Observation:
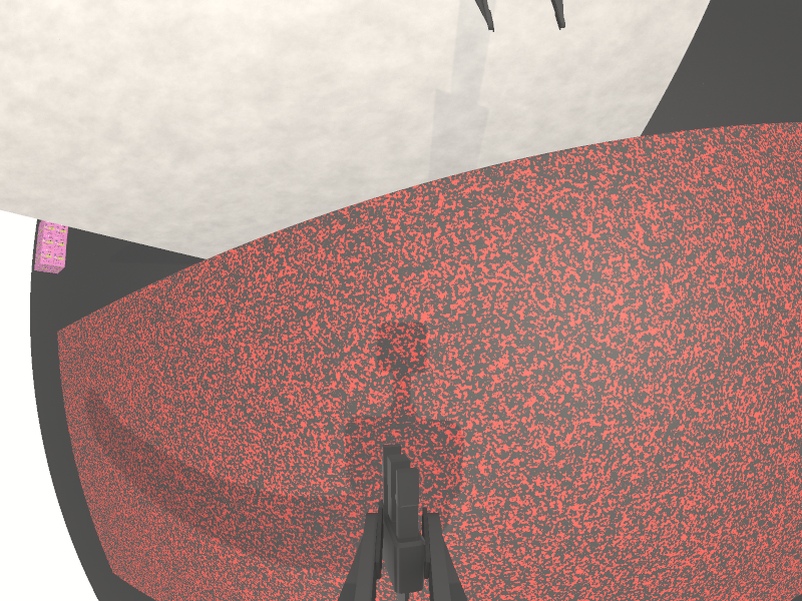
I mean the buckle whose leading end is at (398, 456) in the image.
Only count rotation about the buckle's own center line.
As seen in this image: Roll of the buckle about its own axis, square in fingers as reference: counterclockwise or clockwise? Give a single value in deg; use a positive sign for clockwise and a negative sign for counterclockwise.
-13.3
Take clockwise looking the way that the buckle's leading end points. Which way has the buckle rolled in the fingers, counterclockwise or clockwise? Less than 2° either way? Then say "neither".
Clockwise
